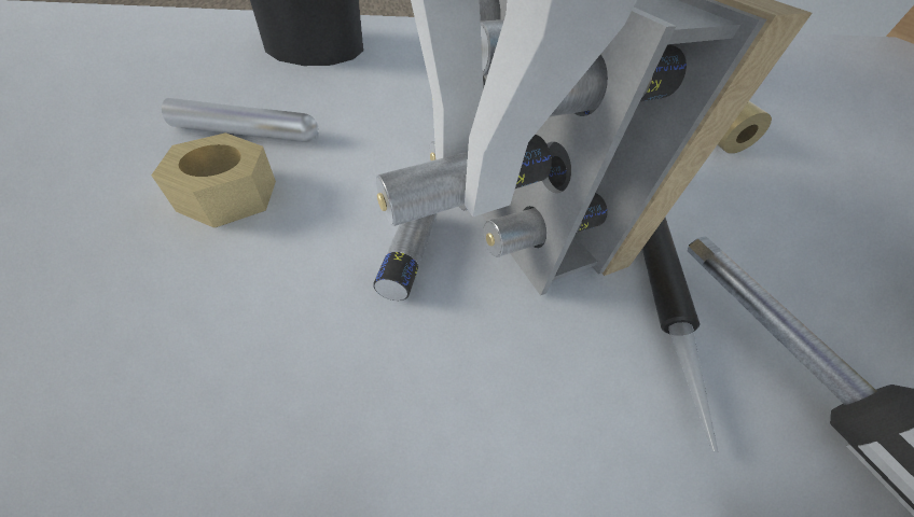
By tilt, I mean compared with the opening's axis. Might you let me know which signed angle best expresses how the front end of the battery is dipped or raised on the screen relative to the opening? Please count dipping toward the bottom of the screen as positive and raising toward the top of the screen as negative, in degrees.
-3.2°
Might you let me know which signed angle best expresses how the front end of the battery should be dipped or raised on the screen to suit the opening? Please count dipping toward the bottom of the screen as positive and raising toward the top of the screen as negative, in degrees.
+3.2°
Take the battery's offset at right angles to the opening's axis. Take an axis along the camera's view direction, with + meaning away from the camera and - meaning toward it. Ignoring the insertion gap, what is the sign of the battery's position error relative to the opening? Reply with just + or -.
-
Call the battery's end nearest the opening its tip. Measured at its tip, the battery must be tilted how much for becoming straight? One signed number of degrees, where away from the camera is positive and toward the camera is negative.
+1.5°
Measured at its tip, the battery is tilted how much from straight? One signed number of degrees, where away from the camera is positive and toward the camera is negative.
-1.5°
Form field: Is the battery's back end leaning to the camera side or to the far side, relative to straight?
The back end leans 1.5° to the far side.
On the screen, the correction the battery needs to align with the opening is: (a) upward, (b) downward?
(b) downward
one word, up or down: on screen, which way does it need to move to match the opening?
down
